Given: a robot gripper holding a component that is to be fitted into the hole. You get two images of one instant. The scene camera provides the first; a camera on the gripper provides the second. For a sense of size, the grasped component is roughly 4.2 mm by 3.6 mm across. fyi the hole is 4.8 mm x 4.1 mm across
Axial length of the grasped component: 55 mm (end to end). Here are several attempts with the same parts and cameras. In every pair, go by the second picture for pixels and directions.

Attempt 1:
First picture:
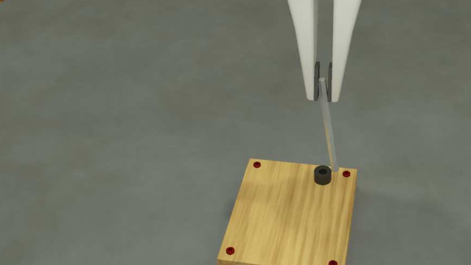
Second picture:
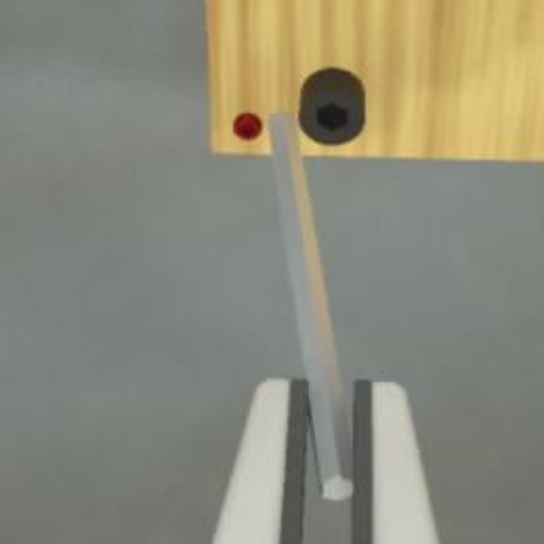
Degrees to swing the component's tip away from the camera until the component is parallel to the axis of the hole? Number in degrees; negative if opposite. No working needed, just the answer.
5

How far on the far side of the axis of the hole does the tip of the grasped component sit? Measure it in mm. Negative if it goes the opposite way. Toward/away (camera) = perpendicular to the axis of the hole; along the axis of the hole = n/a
-1.6

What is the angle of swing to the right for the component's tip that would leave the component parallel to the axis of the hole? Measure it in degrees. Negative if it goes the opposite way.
10

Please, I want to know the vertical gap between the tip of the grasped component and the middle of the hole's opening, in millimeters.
3.1 mm

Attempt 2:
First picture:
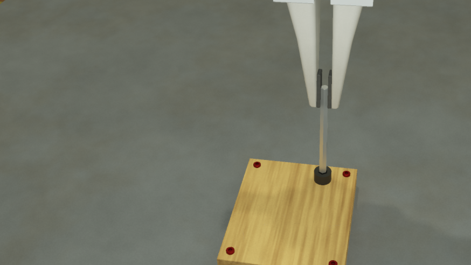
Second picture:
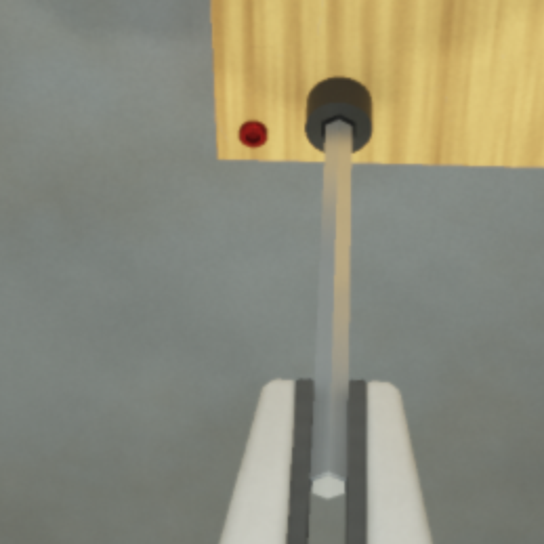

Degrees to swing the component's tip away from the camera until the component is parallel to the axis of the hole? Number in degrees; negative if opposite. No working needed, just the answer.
0

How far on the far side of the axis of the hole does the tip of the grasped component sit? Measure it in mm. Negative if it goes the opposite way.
0.0

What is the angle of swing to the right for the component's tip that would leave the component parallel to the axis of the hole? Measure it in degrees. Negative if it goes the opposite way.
0

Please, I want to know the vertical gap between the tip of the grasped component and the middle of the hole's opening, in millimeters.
0.2 mm

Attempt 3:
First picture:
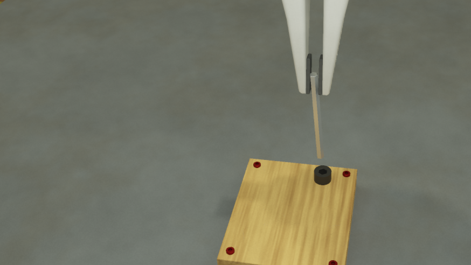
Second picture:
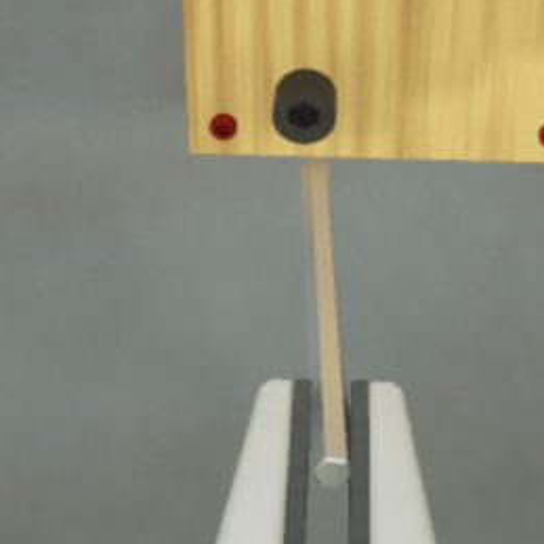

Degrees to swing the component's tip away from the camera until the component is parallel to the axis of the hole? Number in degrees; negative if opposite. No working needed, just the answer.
-4

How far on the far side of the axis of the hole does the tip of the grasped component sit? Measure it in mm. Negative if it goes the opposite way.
3.6

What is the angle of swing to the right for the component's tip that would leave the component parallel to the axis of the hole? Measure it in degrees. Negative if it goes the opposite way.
4

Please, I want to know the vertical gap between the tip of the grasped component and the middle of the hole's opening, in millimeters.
7.0 mm

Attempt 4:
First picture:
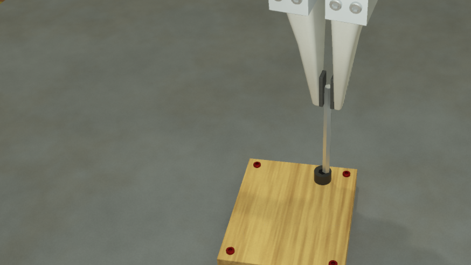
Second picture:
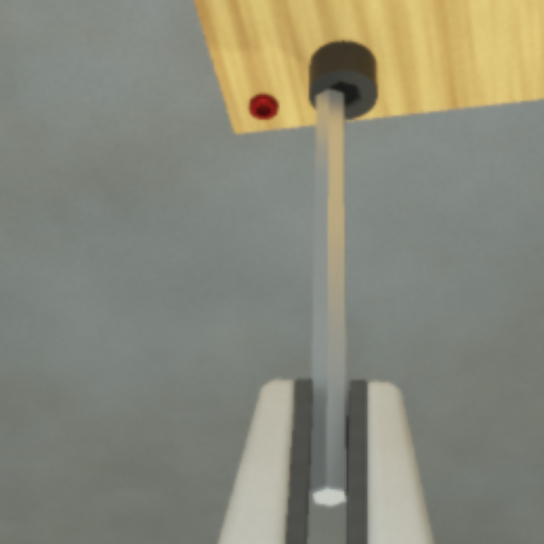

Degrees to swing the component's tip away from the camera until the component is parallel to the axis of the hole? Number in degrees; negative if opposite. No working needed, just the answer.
1

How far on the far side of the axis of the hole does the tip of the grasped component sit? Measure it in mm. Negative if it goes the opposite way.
0.3

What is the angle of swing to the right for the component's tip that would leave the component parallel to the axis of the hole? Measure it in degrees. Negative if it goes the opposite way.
0

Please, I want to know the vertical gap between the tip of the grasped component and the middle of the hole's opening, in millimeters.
0.2 mm

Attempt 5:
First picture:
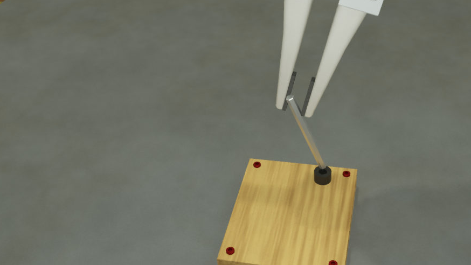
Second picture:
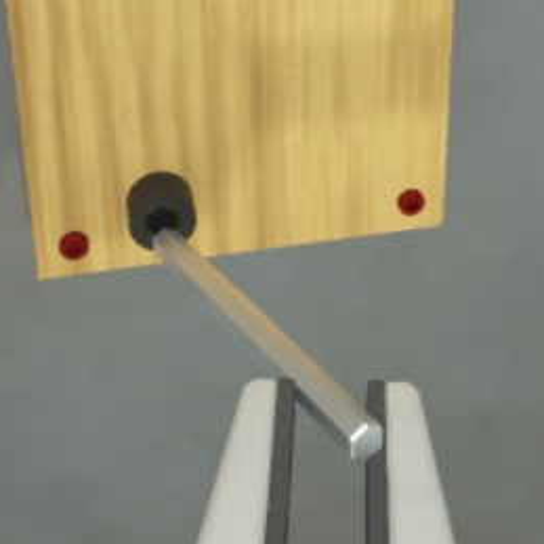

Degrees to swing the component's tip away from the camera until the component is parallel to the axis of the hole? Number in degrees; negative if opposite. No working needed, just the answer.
-10

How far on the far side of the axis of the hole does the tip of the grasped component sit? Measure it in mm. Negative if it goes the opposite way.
1.8

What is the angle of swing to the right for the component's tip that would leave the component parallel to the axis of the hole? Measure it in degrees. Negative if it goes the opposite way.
17

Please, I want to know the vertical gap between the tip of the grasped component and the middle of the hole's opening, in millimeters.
1.8 mm
